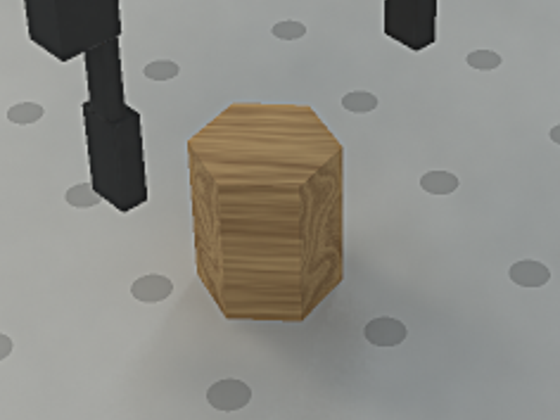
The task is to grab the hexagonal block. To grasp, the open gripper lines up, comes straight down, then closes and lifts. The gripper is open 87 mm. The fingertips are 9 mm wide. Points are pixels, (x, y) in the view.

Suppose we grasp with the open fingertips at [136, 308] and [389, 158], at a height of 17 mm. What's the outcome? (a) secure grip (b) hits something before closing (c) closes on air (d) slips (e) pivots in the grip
a
